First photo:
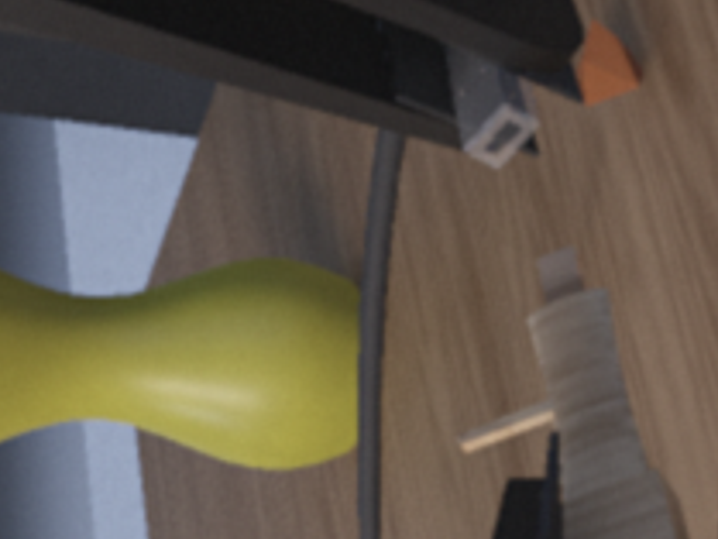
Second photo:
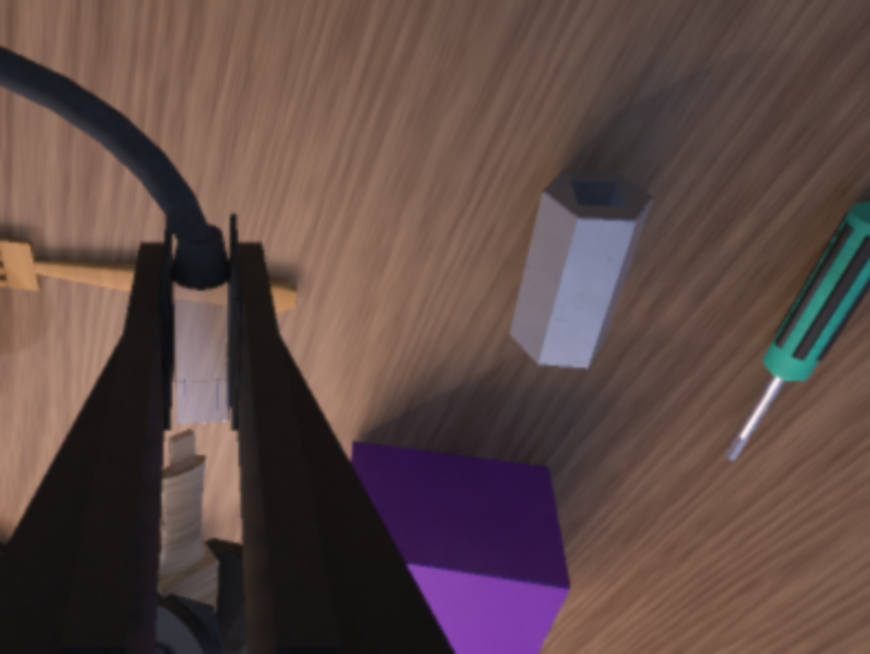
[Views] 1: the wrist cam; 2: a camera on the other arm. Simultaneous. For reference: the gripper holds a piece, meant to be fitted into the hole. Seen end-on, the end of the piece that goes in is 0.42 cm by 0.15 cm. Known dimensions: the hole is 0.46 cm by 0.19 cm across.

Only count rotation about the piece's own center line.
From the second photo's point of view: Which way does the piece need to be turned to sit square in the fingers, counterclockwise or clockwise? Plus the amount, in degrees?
counterclockwise, 20°
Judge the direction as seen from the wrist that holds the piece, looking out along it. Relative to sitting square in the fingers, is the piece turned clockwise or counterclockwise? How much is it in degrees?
counterclockwise, 20°
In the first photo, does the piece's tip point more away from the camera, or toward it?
away
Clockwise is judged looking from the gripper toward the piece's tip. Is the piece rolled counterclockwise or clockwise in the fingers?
counterclockwise
